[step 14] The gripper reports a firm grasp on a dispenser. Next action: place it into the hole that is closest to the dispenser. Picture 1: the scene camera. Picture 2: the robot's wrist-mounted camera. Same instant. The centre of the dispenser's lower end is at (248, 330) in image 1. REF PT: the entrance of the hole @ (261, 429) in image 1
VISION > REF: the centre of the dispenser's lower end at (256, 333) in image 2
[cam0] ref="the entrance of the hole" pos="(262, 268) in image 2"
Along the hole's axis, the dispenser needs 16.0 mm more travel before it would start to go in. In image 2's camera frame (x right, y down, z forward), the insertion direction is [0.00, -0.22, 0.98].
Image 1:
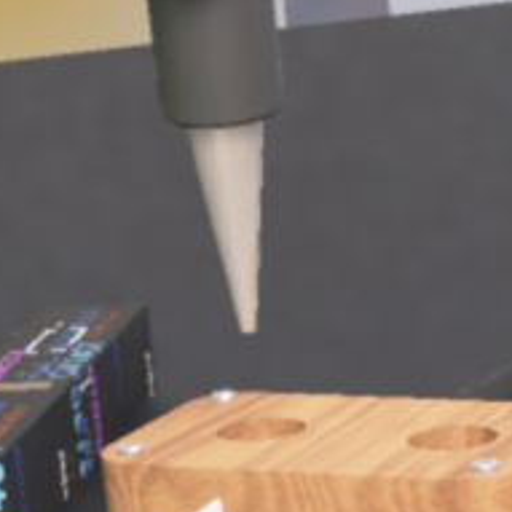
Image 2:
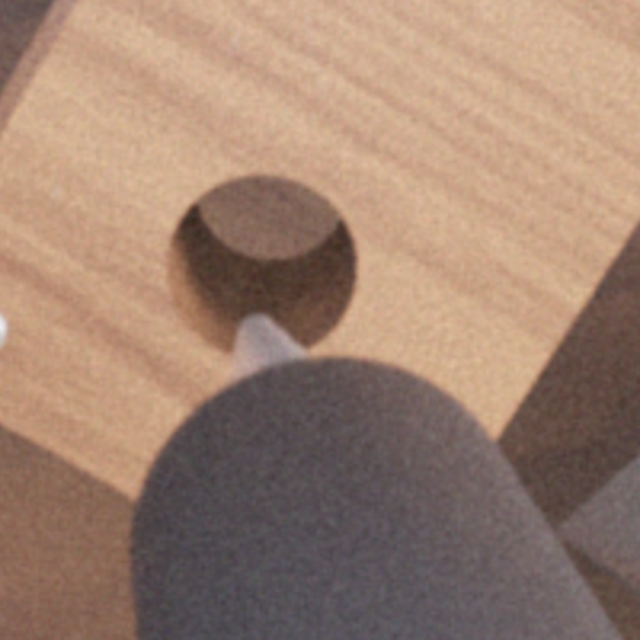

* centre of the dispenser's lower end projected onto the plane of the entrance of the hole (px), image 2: (262, 277)
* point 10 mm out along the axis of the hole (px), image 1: (255, 367)
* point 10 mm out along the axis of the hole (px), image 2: (258, 301)
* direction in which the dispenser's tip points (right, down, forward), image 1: [0.07, 0.91, 0.42]

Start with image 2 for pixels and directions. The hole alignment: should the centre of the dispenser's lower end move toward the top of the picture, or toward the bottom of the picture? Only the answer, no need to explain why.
up
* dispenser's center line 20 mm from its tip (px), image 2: (290, 434)

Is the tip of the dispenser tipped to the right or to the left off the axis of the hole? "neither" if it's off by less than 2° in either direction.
left

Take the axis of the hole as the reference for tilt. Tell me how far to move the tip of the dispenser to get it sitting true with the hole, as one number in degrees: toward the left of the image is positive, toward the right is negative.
-7.0°
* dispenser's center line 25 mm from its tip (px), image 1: (230, 175)

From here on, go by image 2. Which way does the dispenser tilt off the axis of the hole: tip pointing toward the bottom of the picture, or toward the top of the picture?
up

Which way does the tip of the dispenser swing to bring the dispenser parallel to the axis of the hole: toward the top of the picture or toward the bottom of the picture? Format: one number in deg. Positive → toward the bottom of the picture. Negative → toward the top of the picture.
1.6
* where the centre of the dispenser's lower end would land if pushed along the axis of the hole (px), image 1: (257, 429)
